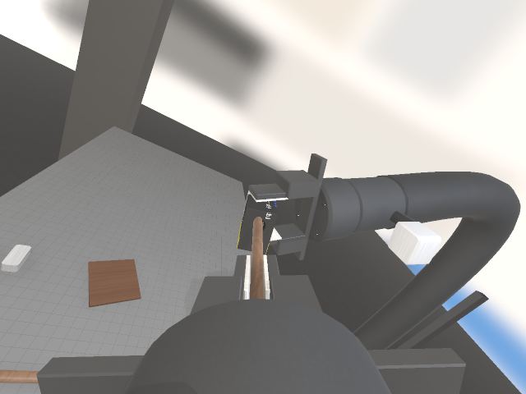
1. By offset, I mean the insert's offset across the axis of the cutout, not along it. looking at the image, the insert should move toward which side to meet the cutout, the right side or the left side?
the right side
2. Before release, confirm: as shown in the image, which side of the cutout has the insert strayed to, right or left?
Left
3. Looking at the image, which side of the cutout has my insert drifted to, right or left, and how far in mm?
Left, 2 mm
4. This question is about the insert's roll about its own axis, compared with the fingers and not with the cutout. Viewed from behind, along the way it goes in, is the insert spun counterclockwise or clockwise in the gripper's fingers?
clockwise
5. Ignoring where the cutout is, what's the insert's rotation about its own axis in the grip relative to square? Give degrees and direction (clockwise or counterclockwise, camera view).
11° clockwise
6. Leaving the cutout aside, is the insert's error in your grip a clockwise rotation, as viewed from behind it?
Yes
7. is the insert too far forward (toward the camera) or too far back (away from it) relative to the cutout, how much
too far forward, 8 mm
